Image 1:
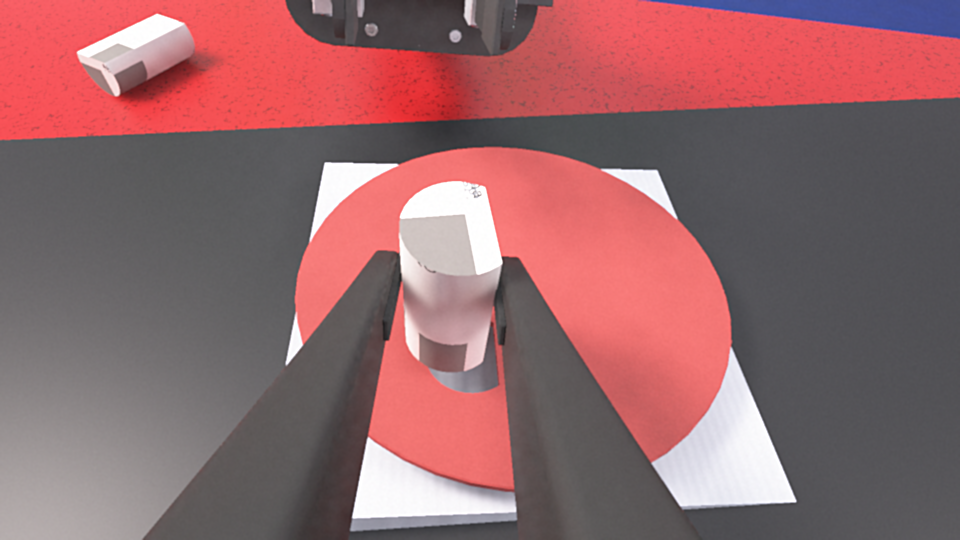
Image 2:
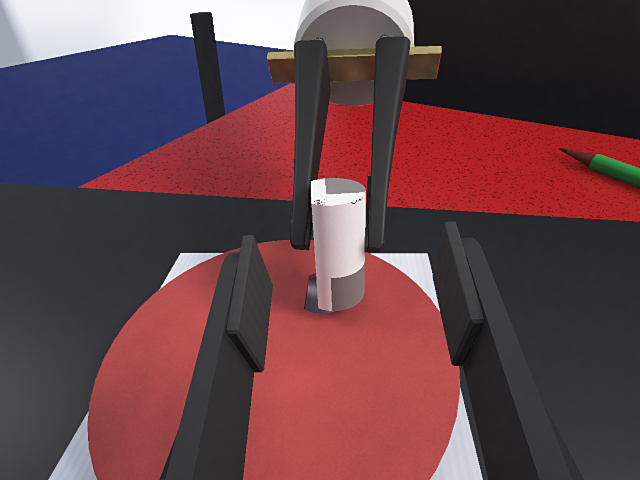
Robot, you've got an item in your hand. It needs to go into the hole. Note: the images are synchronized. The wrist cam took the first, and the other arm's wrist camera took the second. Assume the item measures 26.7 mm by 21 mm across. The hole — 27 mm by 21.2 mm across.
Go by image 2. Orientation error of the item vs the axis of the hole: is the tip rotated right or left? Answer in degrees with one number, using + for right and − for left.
-1
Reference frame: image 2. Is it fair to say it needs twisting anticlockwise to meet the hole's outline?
No
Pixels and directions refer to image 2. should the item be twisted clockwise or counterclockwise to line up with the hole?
clockwise
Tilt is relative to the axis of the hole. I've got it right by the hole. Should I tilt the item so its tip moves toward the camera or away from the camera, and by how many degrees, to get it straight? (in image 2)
Tip away from the camera, 7°
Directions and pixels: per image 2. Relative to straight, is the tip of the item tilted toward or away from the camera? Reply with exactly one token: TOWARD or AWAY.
TOWARD
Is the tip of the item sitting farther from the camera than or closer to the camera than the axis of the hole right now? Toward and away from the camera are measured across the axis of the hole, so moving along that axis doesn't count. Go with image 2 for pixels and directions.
Closer
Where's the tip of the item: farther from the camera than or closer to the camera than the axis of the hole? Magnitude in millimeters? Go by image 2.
5.1 mm closer
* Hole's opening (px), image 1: (470,352)
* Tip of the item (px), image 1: (450,330)
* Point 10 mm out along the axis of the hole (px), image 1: (472,333)
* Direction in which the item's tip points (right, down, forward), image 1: [-0.08, 0.57, 0.82]
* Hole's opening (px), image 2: (322,291)
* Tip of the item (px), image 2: (334,291)
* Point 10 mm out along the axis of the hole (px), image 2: (321,275)
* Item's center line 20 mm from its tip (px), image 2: (333,253)
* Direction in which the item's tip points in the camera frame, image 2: [0.05, 0.86, 0.50]
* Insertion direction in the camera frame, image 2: [0.06, 0.80, 0.60]
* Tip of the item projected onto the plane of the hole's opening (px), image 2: (334,298)
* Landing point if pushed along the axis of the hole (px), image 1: (450,340)
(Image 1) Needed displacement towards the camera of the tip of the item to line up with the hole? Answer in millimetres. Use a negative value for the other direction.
3.9
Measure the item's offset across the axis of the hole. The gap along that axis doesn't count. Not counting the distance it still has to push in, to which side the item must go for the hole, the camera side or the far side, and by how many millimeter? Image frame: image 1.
To the camera side, 3.9 mm.
